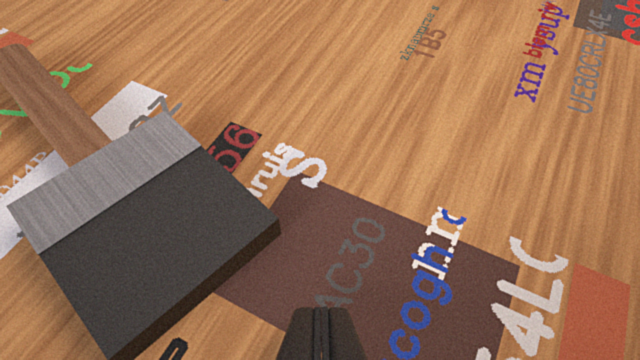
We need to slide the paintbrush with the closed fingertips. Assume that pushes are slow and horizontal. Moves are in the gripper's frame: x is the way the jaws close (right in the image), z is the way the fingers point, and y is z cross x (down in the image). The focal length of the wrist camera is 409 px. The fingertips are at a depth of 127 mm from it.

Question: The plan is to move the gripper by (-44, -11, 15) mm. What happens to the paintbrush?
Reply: It slides along with almost no turn.
